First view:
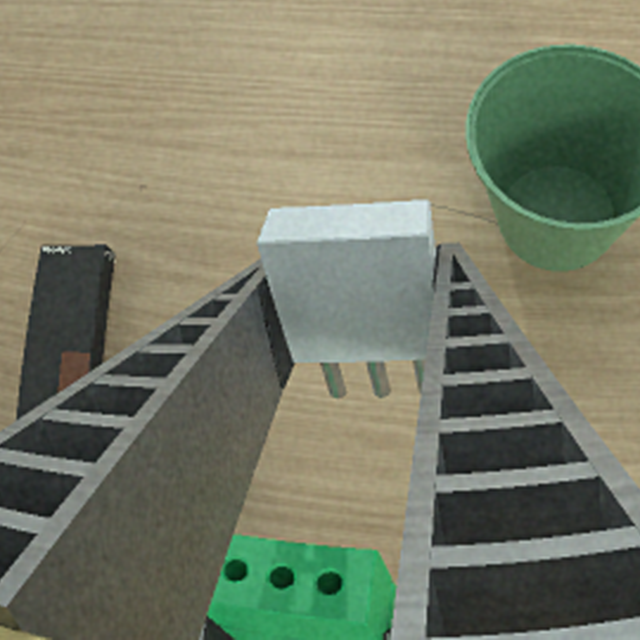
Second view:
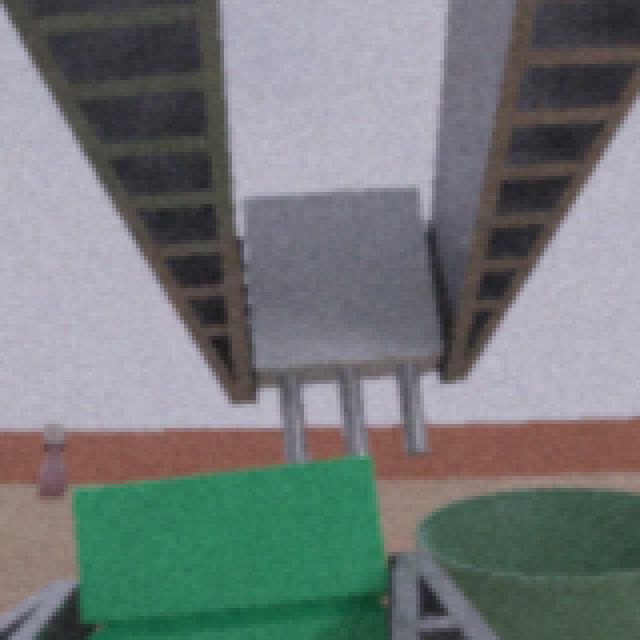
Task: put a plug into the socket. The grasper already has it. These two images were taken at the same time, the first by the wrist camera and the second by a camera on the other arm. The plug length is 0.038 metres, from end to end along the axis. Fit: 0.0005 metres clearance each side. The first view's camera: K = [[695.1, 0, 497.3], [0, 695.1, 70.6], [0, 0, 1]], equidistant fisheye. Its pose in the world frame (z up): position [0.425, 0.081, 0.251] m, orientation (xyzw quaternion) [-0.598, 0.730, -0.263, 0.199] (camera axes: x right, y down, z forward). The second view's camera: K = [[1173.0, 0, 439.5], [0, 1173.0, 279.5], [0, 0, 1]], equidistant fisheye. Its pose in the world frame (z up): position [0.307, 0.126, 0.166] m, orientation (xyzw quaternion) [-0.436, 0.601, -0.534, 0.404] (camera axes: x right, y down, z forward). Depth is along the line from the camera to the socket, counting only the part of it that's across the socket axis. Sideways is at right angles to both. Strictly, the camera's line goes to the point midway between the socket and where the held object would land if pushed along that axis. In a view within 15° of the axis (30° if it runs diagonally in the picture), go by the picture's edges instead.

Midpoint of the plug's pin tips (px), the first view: (382, 391)
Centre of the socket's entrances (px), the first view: (280, 576)
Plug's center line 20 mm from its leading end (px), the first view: (363, 310)
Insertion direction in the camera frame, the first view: [0.07, 0.89, 0.45]
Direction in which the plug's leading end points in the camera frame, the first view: [0.05, 0.92, 0.39]
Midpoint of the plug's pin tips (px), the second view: (358, 459)
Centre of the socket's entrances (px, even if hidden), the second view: (228, 482)
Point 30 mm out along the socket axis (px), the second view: (204, 211)
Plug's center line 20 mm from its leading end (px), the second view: (341, 319)
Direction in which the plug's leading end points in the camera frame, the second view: [0.13, 0.92, -0.38]
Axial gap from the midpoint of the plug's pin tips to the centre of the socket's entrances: 7 mm
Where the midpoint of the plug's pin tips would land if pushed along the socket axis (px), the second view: (365, 512)
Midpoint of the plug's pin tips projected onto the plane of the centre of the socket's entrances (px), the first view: (389, 413)
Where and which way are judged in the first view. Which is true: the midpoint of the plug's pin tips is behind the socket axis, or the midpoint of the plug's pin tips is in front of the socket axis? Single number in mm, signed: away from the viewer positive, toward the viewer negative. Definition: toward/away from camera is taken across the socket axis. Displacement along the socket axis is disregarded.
+23
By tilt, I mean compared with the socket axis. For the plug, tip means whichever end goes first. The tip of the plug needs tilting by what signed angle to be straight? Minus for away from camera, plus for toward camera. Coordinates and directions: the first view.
-3°
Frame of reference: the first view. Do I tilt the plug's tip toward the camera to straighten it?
No.
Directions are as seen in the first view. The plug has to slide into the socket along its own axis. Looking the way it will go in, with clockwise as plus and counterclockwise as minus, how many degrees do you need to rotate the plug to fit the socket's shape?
+5°
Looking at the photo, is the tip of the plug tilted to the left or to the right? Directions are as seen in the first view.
To the left.
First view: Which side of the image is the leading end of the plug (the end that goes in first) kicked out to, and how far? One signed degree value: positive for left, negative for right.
3°
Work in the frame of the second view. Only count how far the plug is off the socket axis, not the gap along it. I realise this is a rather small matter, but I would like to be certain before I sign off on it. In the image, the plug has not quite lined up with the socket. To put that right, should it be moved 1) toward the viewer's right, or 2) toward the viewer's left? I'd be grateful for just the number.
2
